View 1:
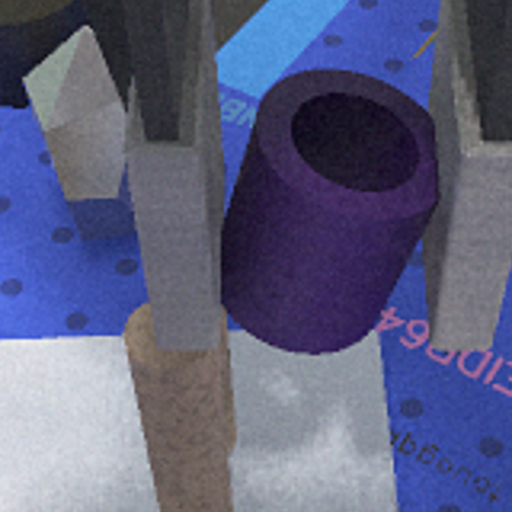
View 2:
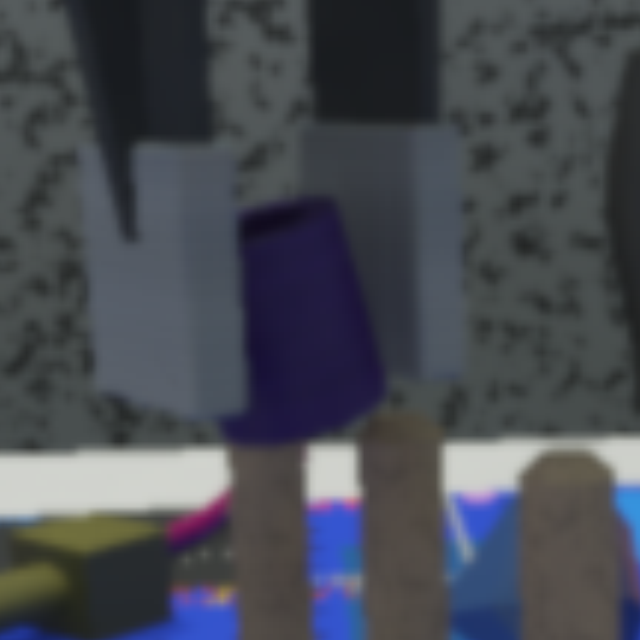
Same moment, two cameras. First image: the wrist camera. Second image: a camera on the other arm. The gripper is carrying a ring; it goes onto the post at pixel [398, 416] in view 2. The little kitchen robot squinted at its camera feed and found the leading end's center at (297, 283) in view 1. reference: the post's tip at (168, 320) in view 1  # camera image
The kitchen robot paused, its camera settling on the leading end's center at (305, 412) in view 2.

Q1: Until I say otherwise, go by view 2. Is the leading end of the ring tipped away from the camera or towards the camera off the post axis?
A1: away
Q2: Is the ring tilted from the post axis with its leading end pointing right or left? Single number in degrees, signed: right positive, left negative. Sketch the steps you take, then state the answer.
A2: Leading end at (305, 412)
10 mm back along its center line: (278, 320)
If it were straight, that would be at (300, 314)
The difference has a component of 21.9 px left
At about 10.0 px/mm, that's 21.9 / 10.0 = 2.2 mm
Its tail end leans asin(2.2 / 10) = 13° that way, so its leading end points right
So: +13
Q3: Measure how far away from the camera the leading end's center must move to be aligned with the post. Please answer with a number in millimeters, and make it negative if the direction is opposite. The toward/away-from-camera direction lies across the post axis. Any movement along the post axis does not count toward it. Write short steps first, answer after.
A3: View 2: leading end at (305, 412), post at (398, 416)
View 1: leading end at (297, 283), post at (168, 320)
Let g be the gap along the axis, d the offset away from view 2's camera, and s the offset to the right in view 2
s ≈ -9.6 mm
In view 2 it looks 0.8 mm out along the axis: 0.98 g + 0.2 d + 0.01 s = 0.8
In view 1 it looks 1.9 mm out along the axis: 0.63 g - 0.57 d + 0.54 s = 1.9
Solving: g = 2.8 mm, d = -9.3 mm
So: +9.3
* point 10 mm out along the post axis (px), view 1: (158, 254)
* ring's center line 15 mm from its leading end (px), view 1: (339, 180)
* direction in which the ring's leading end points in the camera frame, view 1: [-0.25, 0.51, 0.82]
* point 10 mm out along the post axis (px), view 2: (394, 323)
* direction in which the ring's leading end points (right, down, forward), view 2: [0.27, 0.90, 0.34]
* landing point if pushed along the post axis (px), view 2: (306, 439)
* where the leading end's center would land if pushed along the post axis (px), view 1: (297, 301)
